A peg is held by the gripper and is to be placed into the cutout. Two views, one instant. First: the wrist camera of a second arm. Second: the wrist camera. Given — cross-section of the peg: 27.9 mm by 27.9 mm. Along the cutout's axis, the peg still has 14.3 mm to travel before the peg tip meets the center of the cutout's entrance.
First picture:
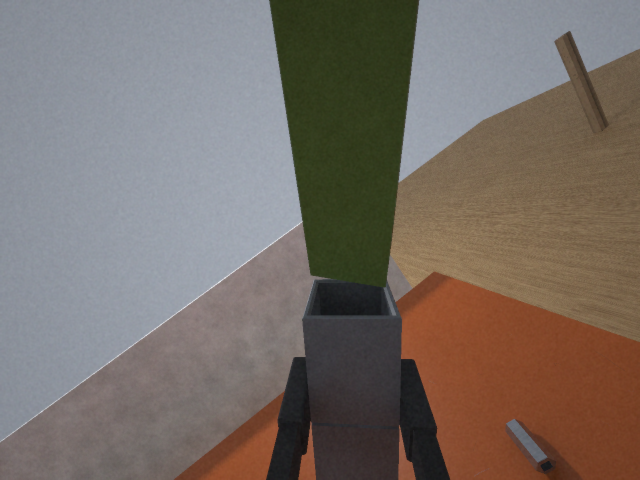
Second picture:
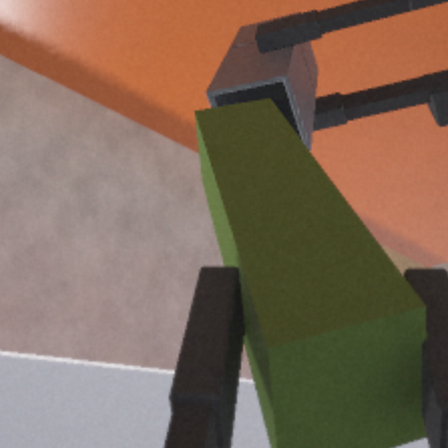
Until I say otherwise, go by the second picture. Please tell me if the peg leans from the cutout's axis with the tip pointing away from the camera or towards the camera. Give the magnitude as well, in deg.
14 degrees away
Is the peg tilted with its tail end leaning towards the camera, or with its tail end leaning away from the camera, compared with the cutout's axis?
Towards
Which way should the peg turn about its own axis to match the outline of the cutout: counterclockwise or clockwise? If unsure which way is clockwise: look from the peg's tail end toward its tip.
Counterclockwise
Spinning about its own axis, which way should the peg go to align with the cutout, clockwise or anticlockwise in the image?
It should go anticlockwise.
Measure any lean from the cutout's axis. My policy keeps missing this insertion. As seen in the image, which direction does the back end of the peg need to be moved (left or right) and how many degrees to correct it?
Left, 19 degrees
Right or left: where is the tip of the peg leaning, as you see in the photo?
left
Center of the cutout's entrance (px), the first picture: (350, 295)
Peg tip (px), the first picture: (353, 256)
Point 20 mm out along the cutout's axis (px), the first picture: (348, 247)
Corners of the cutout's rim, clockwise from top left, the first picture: (318, 281), (381, 280), (392, 314), (310, 314)
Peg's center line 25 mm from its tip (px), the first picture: (353, 202)
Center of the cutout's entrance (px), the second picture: (258, 121)
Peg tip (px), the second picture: (236, 140)
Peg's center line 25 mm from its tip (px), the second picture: (251, 173)
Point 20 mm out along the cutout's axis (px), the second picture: (249, 150)
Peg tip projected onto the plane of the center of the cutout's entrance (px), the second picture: (243, 120)
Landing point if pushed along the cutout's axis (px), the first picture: (354, 288)
